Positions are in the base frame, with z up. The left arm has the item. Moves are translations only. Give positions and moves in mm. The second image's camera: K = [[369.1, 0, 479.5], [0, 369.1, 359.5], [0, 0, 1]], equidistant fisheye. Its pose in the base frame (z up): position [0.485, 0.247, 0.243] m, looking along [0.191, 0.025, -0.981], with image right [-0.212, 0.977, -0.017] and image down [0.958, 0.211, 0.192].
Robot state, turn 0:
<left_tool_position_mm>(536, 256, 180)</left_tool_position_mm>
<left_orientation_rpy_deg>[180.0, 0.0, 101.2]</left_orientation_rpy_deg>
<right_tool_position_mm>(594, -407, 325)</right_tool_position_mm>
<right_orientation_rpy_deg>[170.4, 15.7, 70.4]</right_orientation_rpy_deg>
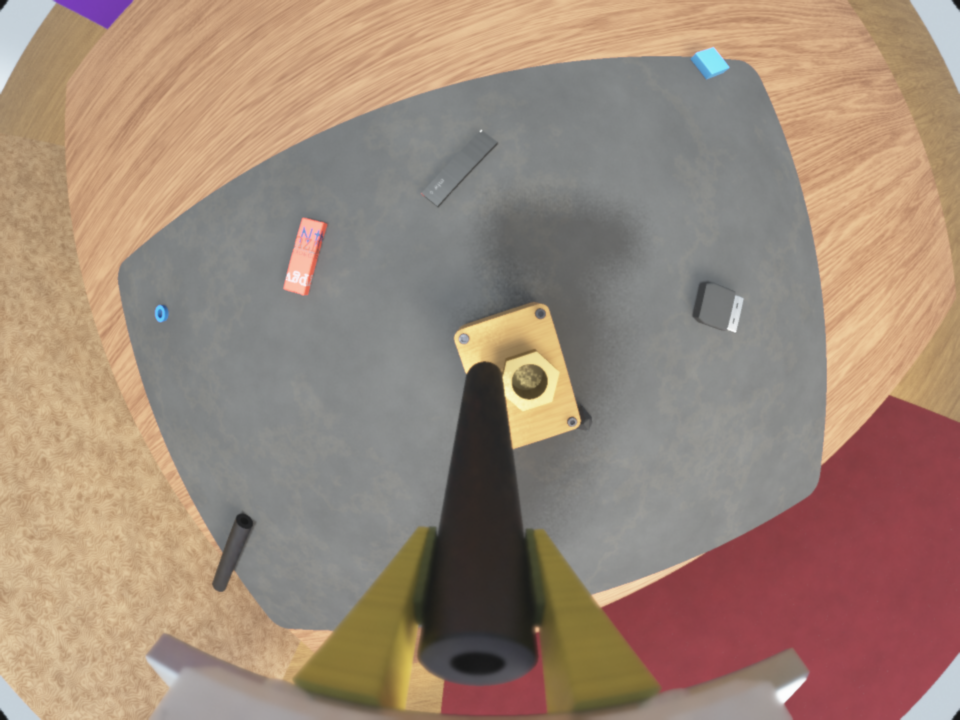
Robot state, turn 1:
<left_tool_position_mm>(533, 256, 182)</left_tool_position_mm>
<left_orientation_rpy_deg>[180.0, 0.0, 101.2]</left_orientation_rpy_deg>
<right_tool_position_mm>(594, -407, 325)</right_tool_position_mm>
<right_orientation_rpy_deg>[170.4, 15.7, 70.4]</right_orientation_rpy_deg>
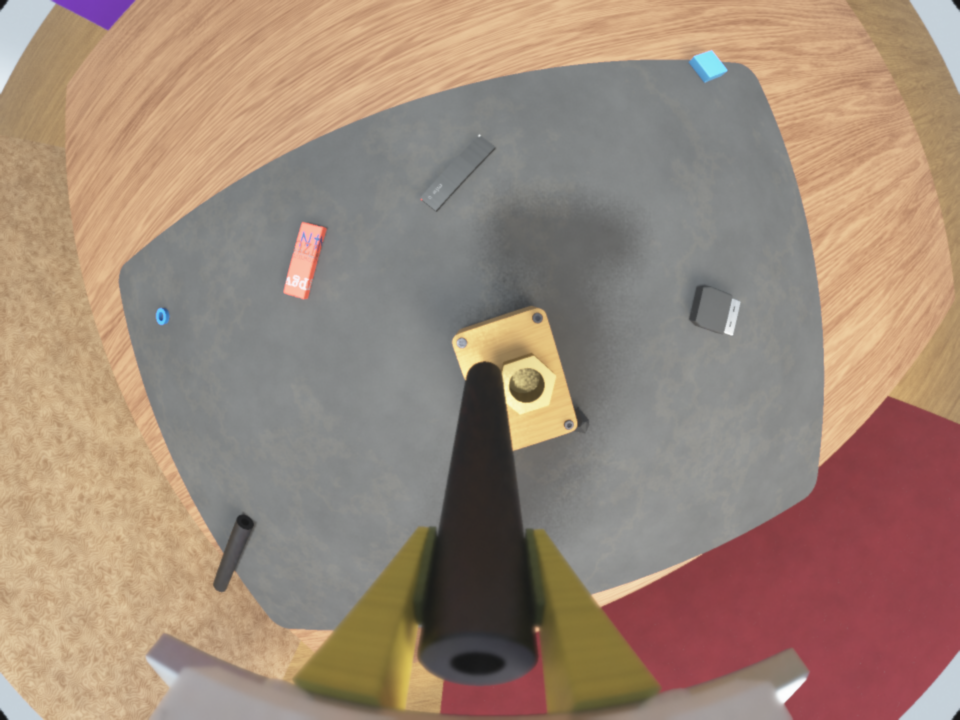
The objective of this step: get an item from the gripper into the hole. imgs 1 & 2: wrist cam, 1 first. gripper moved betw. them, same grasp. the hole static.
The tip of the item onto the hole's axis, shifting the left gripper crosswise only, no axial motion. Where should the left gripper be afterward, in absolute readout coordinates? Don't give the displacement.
(540, 282, 182)
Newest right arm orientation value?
[170.4, 15.7, 70.4]
